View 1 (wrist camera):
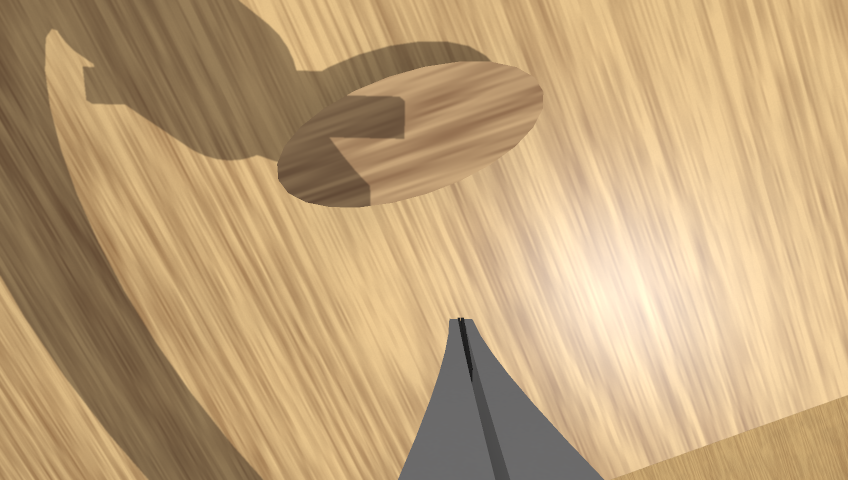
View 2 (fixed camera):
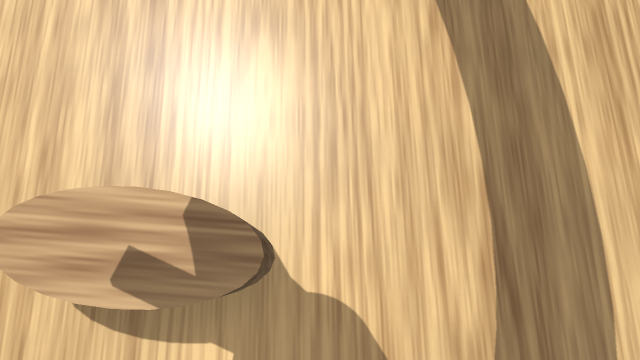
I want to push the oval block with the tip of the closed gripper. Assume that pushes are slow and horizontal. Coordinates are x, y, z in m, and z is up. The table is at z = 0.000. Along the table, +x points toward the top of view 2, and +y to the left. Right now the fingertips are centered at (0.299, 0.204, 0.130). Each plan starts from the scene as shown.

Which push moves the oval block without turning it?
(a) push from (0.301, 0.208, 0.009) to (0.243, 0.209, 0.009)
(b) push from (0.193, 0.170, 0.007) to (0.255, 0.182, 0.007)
(a)

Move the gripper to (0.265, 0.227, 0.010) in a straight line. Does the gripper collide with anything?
Yes

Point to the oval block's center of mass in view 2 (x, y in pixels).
(145, 247)

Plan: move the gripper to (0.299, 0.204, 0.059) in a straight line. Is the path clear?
Yes

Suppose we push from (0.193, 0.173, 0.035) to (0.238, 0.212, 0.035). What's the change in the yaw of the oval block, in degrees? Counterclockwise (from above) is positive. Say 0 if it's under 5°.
18

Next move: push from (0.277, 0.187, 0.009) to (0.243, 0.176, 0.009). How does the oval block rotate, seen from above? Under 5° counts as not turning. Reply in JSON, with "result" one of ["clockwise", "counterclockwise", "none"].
{"result": "clockwise"}
